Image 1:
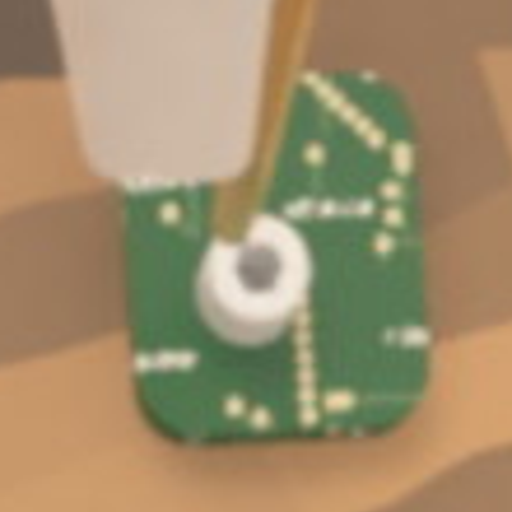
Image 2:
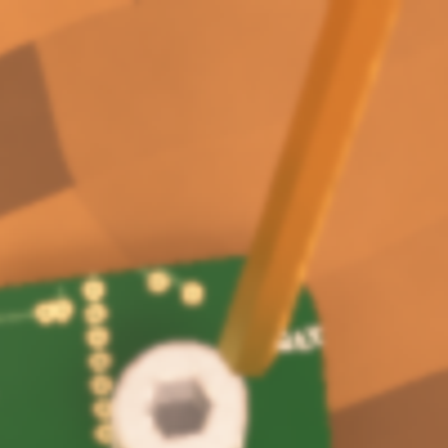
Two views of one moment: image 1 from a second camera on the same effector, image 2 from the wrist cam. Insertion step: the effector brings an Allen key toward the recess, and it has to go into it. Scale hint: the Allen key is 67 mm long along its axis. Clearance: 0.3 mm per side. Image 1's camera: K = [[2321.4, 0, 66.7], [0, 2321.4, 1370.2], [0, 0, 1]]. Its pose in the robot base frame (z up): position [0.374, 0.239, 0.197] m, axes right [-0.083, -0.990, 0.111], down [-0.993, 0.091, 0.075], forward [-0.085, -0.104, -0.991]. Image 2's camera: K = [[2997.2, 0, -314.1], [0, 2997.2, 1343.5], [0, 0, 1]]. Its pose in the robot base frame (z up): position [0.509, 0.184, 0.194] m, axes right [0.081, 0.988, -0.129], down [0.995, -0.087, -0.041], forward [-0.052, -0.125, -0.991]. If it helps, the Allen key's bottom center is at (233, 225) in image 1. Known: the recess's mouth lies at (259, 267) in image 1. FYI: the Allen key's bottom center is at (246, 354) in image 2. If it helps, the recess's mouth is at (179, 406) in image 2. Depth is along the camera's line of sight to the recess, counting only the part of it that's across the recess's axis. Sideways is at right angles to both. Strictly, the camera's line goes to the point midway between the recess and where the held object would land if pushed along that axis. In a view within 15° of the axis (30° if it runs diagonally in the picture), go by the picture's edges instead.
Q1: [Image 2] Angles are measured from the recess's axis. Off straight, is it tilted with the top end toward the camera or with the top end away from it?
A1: Top away
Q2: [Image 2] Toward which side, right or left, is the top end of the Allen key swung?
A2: right
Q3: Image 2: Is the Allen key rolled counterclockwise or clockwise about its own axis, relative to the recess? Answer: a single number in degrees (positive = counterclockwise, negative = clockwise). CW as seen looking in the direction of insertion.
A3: -5
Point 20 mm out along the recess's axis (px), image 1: (313, 156)
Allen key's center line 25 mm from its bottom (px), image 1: (254, 133)
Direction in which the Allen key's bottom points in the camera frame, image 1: [0.01, -0.24, 0.97]
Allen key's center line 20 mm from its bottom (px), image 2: (314, 154)
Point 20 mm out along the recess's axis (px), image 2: (192, 278)
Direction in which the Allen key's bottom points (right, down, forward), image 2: [0.00, 0.20, 0.98]
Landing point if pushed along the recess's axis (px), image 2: (238, 401)
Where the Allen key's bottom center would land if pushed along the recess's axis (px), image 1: (214, 266)
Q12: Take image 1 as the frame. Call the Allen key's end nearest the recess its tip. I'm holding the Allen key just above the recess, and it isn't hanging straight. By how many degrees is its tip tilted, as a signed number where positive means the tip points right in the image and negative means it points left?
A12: 2°
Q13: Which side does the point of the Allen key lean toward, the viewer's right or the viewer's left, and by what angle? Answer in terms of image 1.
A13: The viewer's right, 2°
